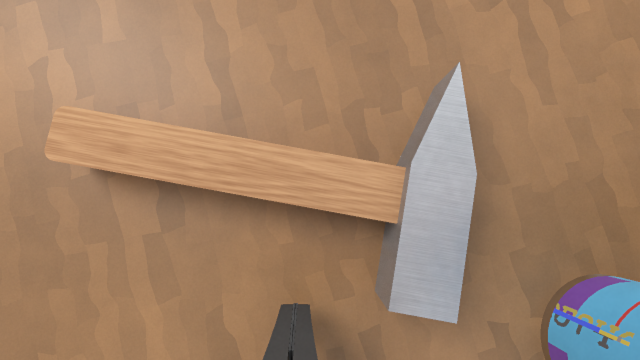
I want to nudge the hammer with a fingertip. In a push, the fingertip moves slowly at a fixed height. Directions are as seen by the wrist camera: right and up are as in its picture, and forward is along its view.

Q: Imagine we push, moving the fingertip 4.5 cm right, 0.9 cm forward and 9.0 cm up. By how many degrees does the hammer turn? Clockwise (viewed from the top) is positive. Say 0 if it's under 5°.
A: 52
